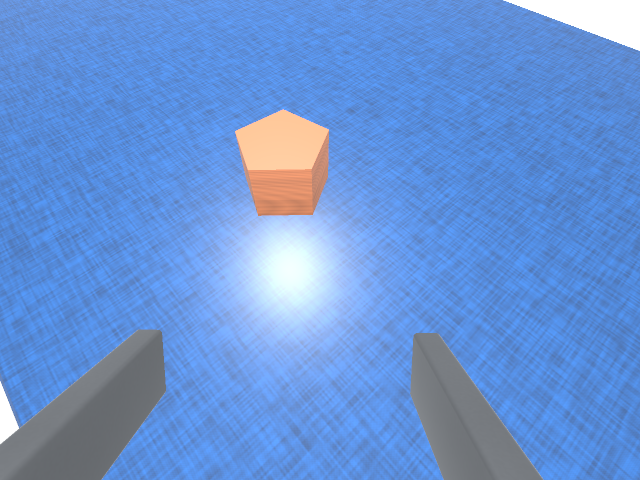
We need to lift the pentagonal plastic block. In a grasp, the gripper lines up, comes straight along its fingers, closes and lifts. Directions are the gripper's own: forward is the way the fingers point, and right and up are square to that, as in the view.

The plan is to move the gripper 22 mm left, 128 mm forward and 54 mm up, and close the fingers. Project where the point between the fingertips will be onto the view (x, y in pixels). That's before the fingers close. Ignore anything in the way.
(271, 173)

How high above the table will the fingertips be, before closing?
17 mm

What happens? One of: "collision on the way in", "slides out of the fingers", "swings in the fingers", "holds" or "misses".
holds

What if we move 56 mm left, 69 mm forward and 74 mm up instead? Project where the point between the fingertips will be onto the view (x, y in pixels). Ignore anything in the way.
(173, 124)

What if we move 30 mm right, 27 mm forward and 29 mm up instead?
(381, 246)

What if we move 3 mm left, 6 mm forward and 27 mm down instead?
(282, 431)

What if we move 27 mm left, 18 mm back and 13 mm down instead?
(171, 447)

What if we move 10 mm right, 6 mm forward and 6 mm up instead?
(321, 333)
